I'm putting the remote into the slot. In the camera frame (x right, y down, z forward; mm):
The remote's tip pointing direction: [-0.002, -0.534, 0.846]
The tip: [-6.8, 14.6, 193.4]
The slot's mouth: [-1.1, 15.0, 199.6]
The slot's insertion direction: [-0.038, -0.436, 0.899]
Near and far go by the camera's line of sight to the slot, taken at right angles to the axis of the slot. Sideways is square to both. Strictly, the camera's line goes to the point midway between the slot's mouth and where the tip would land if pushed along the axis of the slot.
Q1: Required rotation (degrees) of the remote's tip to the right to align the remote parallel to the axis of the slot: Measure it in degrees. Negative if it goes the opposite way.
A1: -2

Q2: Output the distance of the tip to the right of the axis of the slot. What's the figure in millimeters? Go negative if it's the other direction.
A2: -6

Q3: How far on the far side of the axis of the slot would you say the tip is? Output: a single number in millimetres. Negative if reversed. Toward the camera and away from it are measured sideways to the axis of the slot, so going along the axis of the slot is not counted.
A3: -3

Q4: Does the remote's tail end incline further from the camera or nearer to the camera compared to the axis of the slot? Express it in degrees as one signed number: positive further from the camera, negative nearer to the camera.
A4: 6
